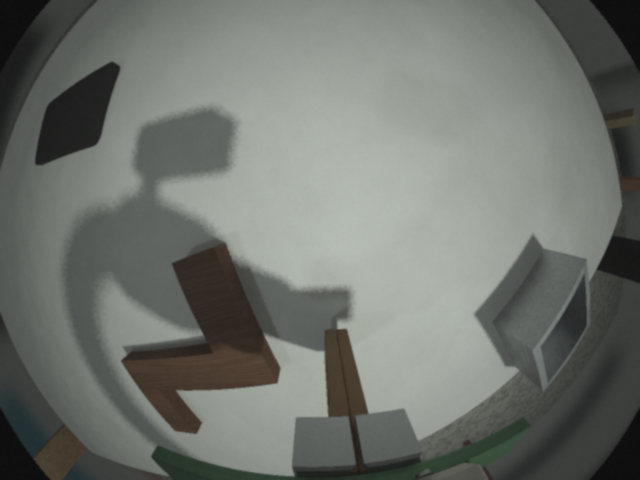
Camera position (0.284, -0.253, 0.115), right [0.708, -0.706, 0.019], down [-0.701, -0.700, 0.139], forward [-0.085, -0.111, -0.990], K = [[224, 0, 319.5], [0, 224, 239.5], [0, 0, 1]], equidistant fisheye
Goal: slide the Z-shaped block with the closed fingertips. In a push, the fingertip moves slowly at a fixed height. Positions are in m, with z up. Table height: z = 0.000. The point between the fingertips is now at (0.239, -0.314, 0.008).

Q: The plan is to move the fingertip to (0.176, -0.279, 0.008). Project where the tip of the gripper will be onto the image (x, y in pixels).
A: (224, 364)

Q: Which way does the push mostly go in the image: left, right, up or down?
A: left

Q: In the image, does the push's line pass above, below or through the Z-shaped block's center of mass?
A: Through it

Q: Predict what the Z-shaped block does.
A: It slides along with almost no turn.

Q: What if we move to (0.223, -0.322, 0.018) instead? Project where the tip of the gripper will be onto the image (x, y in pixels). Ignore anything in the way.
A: (326, 379)
